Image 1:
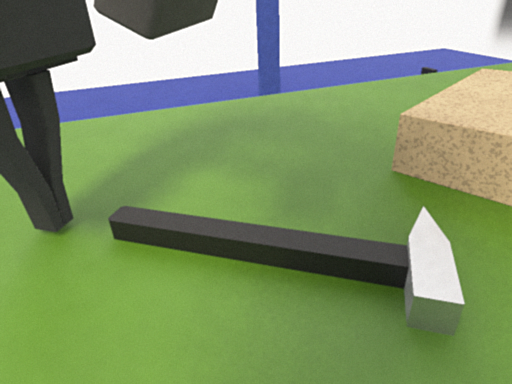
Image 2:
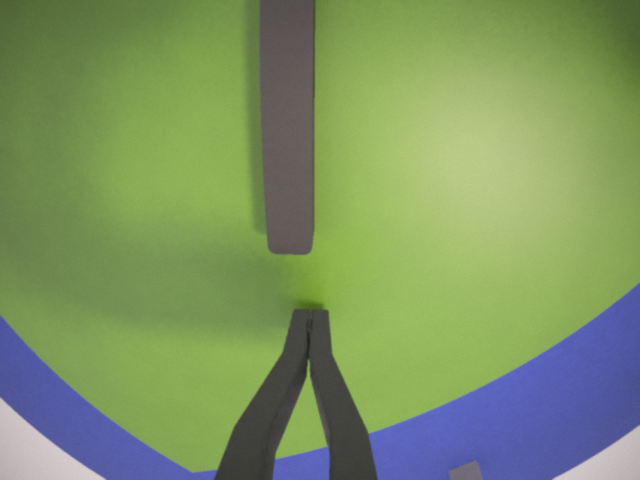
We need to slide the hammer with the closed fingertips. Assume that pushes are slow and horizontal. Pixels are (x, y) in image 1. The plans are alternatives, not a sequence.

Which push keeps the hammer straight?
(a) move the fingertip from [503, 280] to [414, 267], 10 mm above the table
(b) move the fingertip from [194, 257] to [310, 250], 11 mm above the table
(a)
